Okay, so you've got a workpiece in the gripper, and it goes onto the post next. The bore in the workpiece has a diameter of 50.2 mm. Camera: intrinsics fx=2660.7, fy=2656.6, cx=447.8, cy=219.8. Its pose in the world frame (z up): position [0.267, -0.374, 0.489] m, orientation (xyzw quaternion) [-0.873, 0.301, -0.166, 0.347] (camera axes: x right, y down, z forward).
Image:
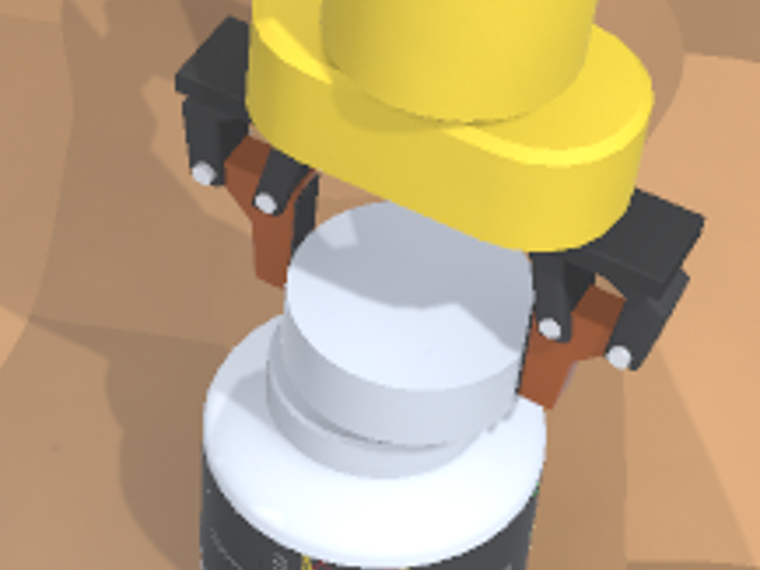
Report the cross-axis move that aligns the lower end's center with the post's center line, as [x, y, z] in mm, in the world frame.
[-2.3, 5.0, 0.0]

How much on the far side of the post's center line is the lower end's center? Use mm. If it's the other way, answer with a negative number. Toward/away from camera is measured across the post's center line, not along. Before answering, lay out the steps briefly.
Lower end at [406, 348], post at [381, 359]
Gap along the axis ≈ 6.5 mm
Pushed straight on, it lands at [404, 369]
Its miss has a component of 7.2 px towards the camera
Scale that way ≈ 3.47 px/mm
Offset = 7.2 / 3.47 = 2.1 mm
Answer: -2.1

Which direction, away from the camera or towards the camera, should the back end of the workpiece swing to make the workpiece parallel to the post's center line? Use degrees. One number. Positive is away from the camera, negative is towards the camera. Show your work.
If it were straight, the workpiece would be seen about 42° from end-on
It's seen about 42° from end-on
Its back end leans 42 - 42 = 0°
Answer: 0

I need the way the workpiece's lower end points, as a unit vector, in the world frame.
[-0.01, 0.03, -1.00]

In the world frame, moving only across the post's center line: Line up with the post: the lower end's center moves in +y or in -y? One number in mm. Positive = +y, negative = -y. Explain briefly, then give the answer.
Move right ≈ -5.1 mm, along [0.73, -0.69, 0.00]
Move away from the camera ≈ 2.1 mm, along [0.69, 0.73, 0.00]
y: -5.1 × -0.69 + 2.1 × 0.73 = 5.1 mm
Answer: +5.1
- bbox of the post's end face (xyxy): [272, 280, 490, 443]
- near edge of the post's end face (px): [373, 442]
